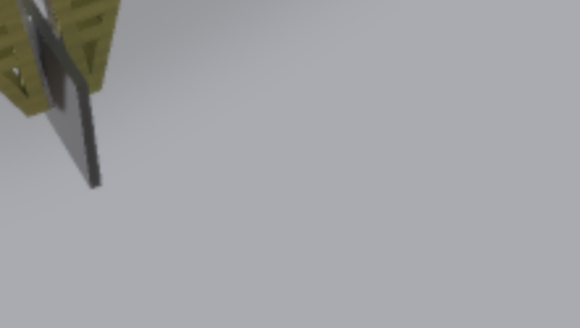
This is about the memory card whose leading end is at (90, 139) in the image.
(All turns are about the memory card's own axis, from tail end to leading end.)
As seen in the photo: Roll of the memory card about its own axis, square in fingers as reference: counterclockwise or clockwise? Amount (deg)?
6 degrees clockwise

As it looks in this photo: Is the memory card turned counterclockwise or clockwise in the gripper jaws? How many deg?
6 degrees clockwise
